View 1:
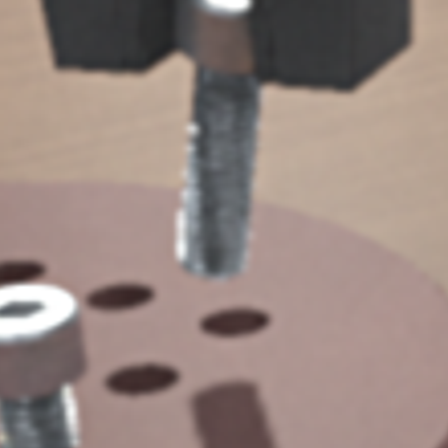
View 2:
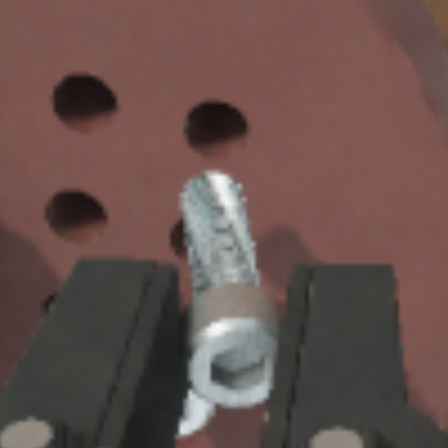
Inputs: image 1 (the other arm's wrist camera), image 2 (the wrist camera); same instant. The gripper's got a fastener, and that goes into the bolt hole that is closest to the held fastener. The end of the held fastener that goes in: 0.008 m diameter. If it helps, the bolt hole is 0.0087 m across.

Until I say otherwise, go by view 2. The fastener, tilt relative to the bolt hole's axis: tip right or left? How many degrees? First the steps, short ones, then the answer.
Tip at x=211, y=197
30 mm back along its center line: x=235, y=341
If it were straight, that would be at x=172, y=332
The difference has a component of 62.5 px right
At about 9.11 px/mm, that's 62.5 / 9.11 = 6.9 mm
Its tail end leans asin(6.9 / 30) = 13° that way, so its tip points left
Answer: Left, 13°
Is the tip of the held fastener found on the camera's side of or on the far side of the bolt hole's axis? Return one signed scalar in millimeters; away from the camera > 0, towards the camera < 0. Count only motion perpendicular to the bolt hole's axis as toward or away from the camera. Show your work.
View 2: tip at x=211, y=197, bolt hole at x=216, y=130
View 1: tip at x=212, y=264, bolt hole at x=235, y=322
Let g be the gap along the axis, d the offset away from view 2's camera, and s the offset to the right in view 2
s ≈ 1.8 mm
In view 2 it looks 8.2 mm out along the axis: 0.47 g + 0.88 d - 0.01 s = 8.2
In view 1 it looks 6.9 mm out along the axis: 0.92 g - 0.28 d - 0.29 s = 6.9
Solving: g = 9.4 mm, d = 4.3 mm
Answer: 4.3
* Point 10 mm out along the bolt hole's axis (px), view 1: x=226, y=244
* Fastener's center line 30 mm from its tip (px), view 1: x=233, y=26
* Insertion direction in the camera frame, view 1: [0.02, 0.88, 0.47]
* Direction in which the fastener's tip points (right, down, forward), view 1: [-0.18, 0.80, 0.57]
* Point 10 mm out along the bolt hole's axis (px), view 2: x=205, y=167
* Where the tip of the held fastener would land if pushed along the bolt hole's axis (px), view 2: x=221, y=162
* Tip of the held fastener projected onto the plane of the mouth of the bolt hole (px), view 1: x=220, y=338
